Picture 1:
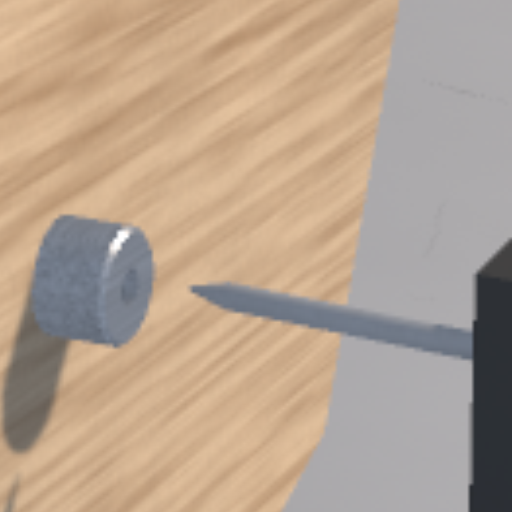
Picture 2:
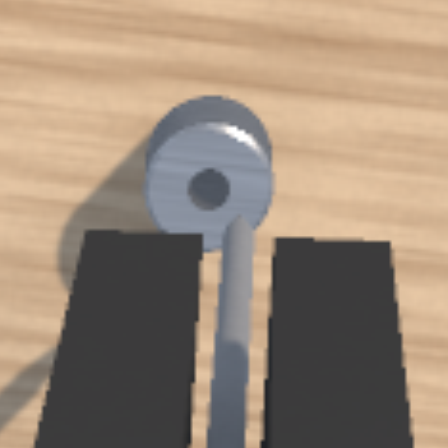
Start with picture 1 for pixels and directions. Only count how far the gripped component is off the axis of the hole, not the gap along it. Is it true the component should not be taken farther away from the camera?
Yes
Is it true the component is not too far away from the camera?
No
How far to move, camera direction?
2.0 mm toward the camera.
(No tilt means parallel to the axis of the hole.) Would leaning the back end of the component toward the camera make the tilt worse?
Yes
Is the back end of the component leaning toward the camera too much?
Yes
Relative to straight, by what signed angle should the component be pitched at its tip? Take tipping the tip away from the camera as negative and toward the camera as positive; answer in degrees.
+2°
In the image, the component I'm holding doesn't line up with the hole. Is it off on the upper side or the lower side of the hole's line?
upper
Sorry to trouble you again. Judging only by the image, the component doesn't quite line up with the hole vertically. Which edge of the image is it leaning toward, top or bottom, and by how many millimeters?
Top, 0.7 mm
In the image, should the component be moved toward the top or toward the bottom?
Bottom
